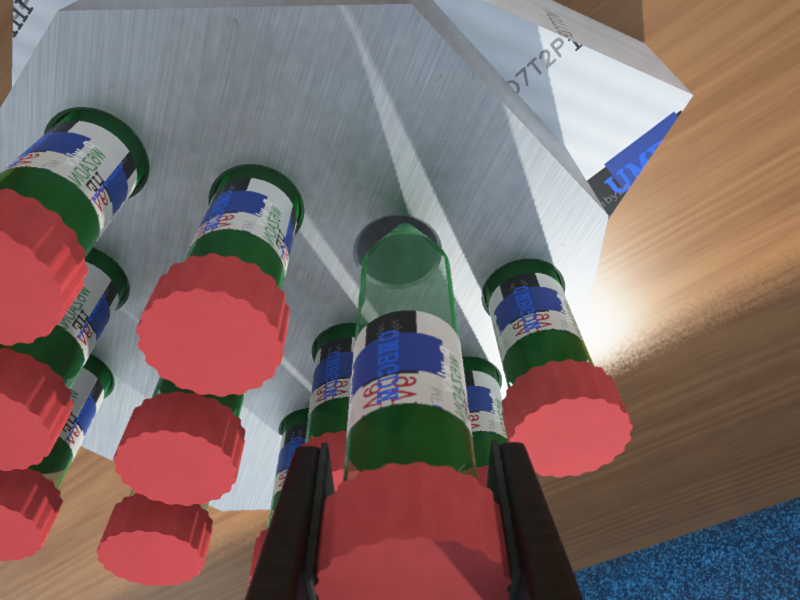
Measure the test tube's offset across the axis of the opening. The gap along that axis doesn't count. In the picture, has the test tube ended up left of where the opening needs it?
No
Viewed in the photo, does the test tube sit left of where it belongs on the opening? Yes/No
No
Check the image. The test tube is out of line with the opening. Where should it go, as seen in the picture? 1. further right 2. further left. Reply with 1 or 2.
2
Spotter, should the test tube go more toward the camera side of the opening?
No
